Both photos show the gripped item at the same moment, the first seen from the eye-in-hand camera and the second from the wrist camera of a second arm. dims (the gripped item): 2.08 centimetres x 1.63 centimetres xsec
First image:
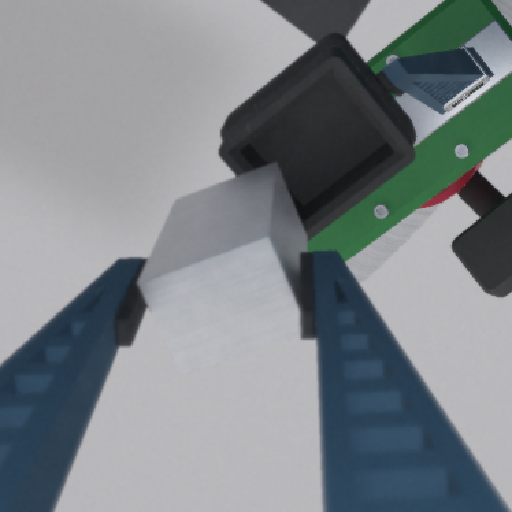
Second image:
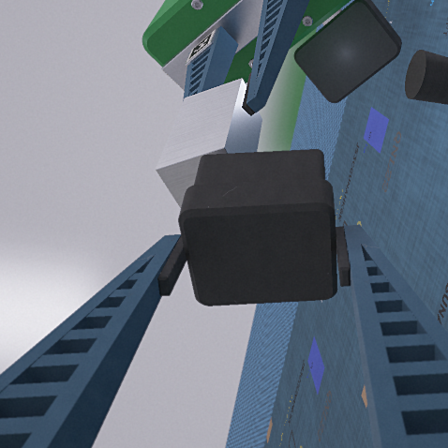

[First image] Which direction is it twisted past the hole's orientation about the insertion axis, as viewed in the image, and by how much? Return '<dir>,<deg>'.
clockwise,18.3
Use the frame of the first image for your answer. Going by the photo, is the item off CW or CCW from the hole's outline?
It's off 18.3° CW.
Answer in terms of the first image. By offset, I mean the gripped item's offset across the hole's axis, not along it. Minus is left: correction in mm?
11.9 mm
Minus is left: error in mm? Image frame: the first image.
-11.9 mm
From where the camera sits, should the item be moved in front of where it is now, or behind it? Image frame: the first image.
in front
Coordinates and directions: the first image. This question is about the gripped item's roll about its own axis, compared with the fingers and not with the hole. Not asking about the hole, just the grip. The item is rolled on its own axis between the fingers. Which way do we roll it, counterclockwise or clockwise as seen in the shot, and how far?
Clockwise, 19.0°
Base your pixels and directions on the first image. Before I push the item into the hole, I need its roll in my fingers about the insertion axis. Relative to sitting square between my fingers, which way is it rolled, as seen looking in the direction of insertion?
Counterclockwise
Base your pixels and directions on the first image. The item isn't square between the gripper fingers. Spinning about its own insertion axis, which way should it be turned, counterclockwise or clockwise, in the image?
clockwise
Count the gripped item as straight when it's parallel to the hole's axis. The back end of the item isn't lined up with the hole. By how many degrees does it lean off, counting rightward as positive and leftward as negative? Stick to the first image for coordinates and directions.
+2.0°
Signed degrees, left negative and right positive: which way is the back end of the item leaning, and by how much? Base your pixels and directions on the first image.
+2.0°
